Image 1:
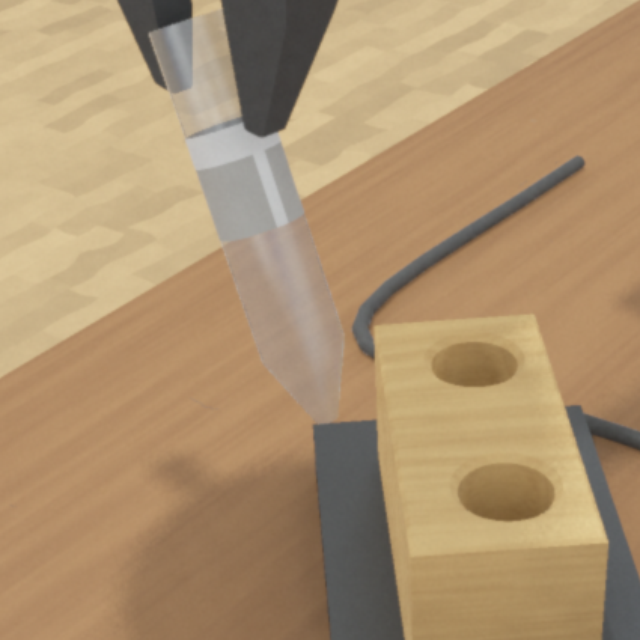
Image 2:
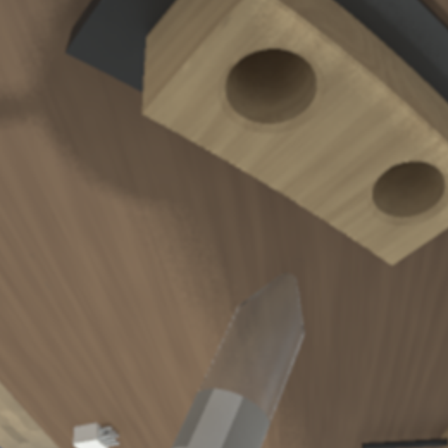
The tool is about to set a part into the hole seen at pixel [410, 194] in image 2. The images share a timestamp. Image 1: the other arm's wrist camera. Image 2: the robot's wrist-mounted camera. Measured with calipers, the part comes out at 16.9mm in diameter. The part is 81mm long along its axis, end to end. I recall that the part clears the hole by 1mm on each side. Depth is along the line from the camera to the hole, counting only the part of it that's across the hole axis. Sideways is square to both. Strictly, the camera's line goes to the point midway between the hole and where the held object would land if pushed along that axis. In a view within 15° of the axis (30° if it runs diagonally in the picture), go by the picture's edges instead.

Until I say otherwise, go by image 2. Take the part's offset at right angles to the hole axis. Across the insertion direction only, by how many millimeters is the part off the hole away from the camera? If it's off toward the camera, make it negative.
+8.2 mm
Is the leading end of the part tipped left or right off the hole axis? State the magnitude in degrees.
Right, 22 deg
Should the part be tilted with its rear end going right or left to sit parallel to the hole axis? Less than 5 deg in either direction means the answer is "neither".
Right
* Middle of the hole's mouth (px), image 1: (506, 485)
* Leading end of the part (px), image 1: (327, 420)
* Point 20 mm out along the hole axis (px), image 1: (508, 401)
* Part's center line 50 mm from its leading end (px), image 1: (245, 178)
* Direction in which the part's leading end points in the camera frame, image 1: [0.31, 0.92, 0.25]
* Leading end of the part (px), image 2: (288, 278)
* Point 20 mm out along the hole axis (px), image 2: (432, 254)
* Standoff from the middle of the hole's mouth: 10.5 mm
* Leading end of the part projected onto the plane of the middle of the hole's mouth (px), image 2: (283, 247)
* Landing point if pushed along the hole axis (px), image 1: (329, 463)
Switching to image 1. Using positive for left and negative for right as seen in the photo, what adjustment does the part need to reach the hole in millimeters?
-34.7 mm
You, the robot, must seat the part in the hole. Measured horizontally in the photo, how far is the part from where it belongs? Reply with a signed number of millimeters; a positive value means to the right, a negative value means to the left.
-34.7 mm
